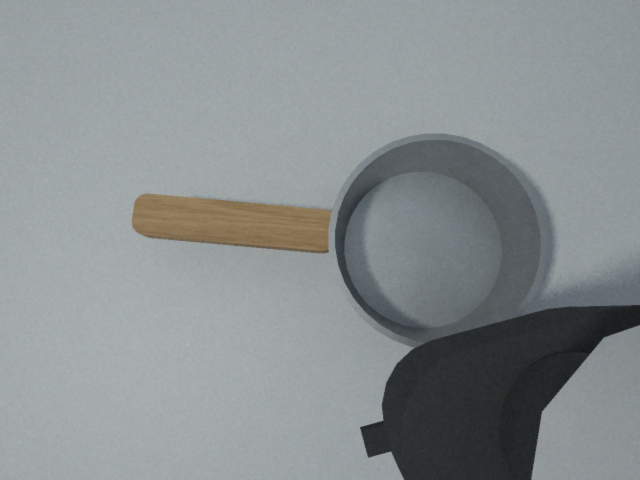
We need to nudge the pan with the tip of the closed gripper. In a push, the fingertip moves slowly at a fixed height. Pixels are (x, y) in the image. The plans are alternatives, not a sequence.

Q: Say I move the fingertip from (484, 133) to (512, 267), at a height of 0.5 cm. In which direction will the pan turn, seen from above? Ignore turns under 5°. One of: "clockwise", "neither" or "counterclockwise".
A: clockwise

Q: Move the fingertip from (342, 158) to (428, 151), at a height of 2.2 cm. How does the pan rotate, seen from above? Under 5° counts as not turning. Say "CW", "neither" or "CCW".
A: CW

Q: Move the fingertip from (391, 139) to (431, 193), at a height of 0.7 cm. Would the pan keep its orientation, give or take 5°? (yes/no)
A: no

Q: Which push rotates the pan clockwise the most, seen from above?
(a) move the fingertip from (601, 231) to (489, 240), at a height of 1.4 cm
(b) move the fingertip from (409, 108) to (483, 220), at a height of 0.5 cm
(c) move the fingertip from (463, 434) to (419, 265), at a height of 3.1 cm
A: (b)

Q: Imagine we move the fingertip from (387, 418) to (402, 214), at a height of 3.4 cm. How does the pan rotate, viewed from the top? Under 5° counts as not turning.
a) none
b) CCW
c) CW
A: c

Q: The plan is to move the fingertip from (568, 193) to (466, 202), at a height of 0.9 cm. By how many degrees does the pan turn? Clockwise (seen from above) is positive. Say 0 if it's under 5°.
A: -10

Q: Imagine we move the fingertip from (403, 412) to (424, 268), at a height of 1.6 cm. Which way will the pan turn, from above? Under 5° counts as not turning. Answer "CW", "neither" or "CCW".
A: CCW

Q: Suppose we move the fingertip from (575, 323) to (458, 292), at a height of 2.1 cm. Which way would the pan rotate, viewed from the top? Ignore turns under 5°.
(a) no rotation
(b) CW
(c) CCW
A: b

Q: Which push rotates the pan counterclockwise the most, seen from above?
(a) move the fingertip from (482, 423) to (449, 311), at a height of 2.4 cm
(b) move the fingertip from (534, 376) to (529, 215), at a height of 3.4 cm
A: (b)
